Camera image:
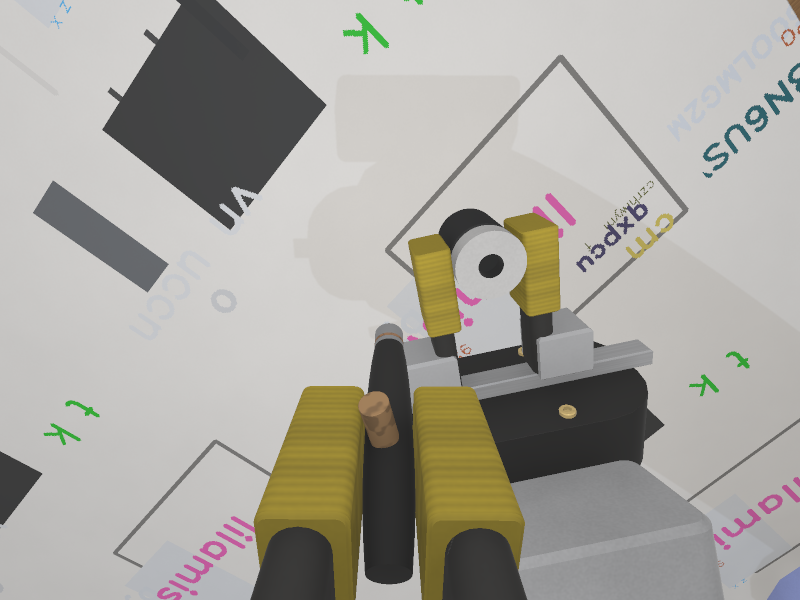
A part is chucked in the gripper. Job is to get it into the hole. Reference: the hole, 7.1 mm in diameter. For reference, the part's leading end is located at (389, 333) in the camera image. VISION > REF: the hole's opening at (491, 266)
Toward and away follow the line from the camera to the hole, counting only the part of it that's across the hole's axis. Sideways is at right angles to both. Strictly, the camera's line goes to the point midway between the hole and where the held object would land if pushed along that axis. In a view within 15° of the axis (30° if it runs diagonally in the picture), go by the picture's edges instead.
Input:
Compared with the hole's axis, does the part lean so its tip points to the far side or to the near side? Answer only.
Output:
near side

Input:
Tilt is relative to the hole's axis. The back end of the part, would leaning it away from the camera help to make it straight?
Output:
No

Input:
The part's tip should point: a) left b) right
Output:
a

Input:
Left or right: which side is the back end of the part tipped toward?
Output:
Left

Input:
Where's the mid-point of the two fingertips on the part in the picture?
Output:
(388, 430)

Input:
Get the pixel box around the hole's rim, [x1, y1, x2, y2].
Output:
[478, 254, 503, 278]

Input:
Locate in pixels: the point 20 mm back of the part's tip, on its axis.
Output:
(388, 403)

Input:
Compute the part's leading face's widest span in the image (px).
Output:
28

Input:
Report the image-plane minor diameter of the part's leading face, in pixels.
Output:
21

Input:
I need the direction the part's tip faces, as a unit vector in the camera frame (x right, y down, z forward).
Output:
[0.01, -0.58, 0.81]

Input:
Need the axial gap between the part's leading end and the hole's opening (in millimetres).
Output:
24.3

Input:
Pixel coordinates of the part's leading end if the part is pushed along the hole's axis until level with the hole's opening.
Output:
(382, 290)
